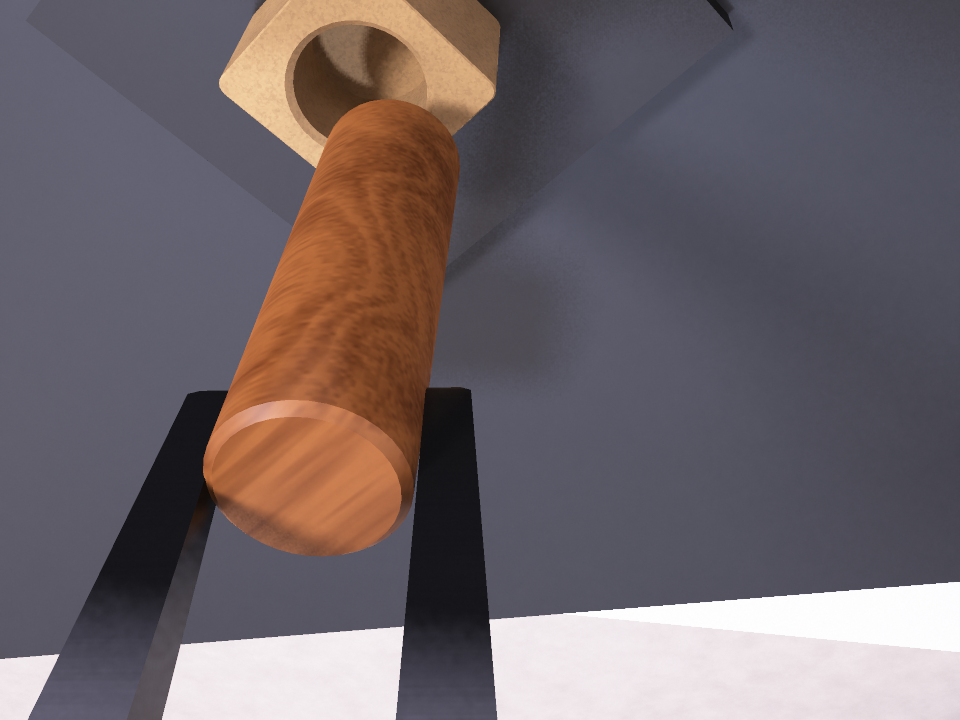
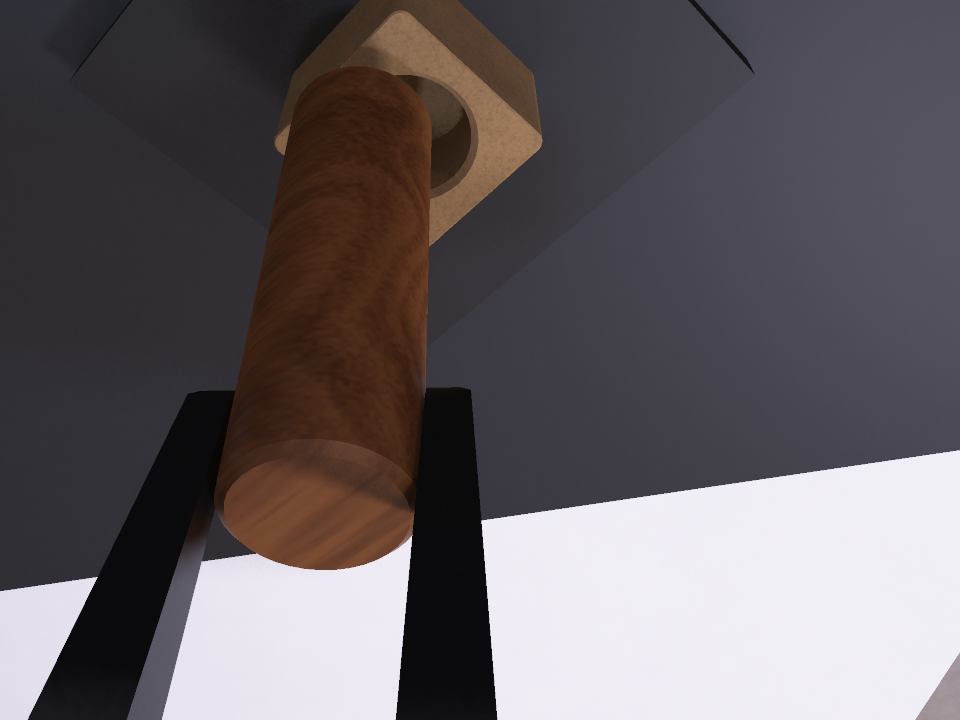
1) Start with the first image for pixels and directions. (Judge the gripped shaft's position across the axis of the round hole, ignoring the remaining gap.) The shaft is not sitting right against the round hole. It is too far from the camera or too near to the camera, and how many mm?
Too far from the camera, by 6.7 mm.
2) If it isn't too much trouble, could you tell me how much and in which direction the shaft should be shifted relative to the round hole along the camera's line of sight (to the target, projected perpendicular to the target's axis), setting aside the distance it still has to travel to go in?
6.7 mm toward the camera
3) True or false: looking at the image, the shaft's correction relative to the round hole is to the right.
False
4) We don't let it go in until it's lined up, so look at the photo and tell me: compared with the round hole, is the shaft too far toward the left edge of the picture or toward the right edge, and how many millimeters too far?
Toward the right edge, 10.3 mm
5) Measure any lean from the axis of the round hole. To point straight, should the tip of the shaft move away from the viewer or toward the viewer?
toward
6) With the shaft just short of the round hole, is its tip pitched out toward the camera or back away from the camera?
Back away from the camera
